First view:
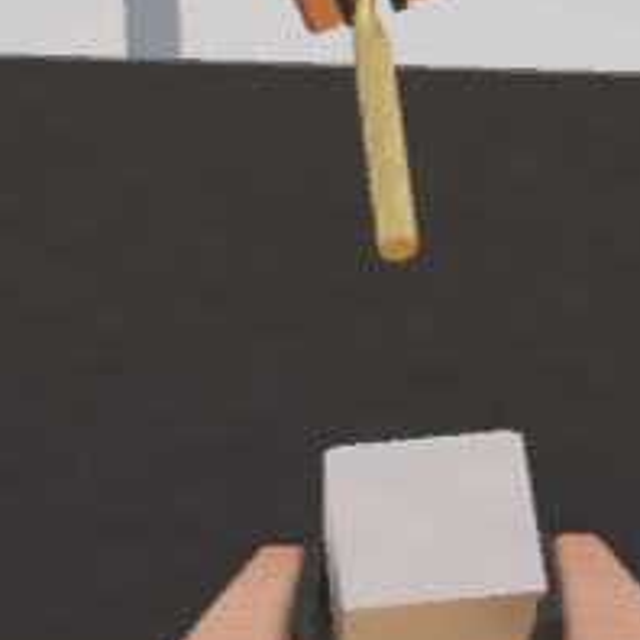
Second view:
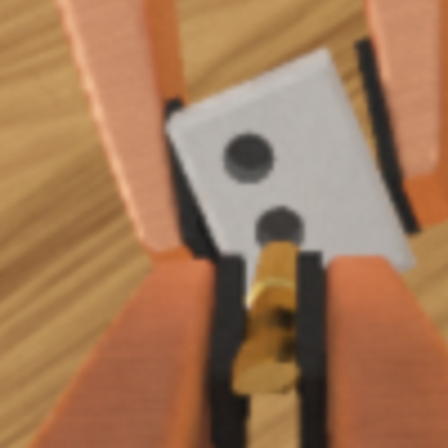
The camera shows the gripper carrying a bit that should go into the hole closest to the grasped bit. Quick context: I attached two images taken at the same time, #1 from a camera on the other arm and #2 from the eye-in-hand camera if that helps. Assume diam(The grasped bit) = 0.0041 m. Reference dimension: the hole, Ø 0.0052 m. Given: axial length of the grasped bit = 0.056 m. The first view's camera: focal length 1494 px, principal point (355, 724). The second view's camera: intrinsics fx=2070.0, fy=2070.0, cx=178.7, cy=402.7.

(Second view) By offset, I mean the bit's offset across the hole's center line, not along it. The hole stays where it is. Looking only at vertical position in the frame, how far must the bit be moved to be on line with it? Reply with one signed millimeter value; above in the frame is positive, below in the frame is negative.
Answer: -1.1 mm

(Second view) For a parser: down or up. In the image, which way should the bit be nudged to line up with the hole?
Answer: down

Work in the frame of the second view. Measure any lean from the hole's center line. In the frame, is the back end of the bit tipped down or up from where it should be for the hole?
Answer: up
